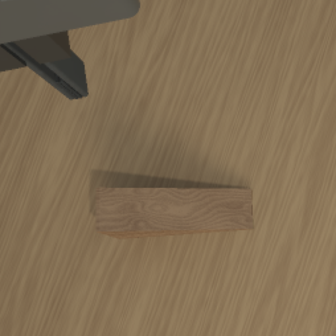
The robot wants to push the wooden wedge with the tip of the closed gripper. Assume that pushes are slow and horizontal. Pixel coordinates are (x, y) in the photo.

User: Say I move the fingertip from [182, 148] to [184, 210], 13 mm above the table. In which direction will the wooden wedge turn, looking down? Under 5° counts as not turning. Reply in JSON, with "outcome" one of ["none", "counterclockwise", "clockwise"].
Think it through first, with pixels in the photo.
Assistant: In the photo, it goes mostly down.
The center of mass is at [160, 212].
The push's line passes right of the center of mass.
Pushing down, right of the center of mass, turns it clockwise.
Answer: {"outcome": "clockwise"}
